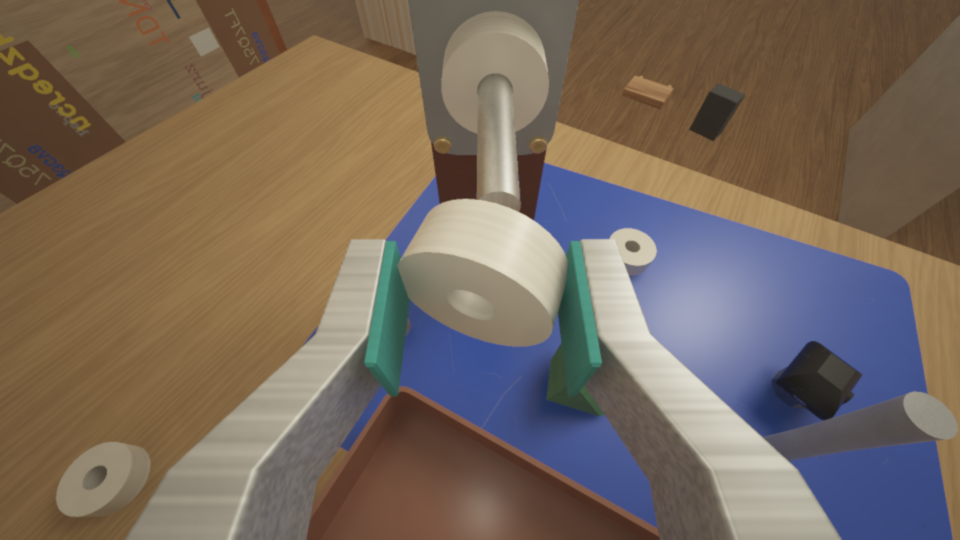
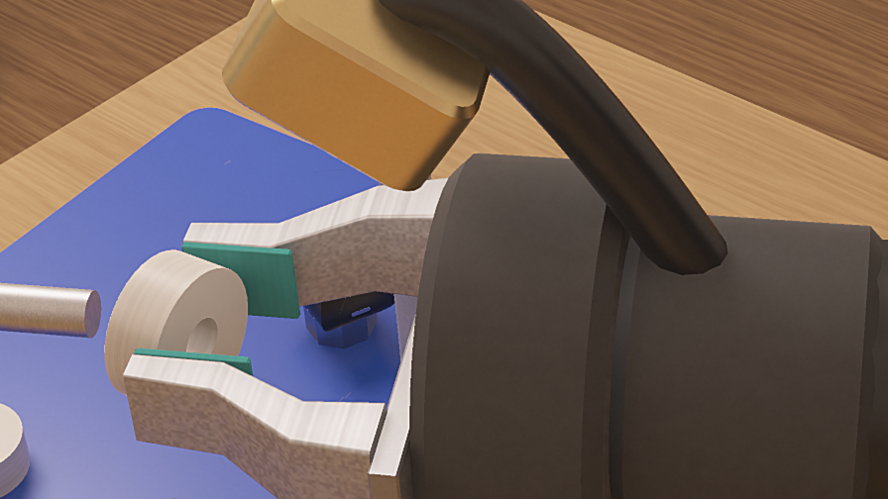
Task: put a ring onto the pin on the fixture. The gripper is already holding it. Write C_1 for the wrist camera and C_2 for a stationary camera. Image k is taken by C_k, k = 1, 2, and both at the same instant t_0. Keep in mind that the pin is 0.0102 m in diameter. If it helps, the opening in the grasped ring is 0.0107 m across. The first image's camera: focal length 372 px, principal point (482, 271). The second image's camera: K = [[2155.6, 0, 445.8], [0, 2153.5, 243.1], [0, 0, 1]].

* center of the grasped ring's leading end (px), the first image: (493, 254)
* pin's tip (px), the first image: (498, 207)
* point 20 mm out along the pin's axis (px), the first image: (500, 280)
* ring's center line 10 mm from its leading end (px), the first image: (476, 293)
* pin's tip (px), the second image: (92, 314)
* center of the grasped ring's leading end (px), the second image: (152, 323)
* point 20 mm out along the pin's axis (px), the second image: (183, 321)
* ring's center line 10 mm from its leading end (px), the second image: (190, 337)
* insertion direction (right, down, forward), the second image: [-0.98, -0.07, 0.18]
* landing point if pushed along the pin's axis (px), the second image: (90, 318)
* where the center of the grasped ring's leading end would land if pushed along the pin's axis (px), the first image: (492, 207)
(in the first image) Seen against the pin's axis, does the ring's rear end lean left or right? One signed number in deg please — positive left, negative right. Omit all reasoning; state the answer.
21
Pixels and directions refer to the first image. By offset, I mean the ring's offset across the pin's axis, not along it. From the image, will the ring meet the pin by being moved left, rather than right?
No
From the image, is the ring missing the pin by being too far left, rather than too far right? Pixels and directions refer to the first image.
Yes
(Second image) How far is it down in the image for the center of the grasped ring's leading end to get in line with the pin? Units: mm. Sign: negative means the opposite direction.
-1
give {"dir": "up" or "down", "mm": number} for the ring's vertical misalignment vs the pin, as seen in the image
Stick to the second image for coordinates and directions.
{"dir": "down", "mm": 1}
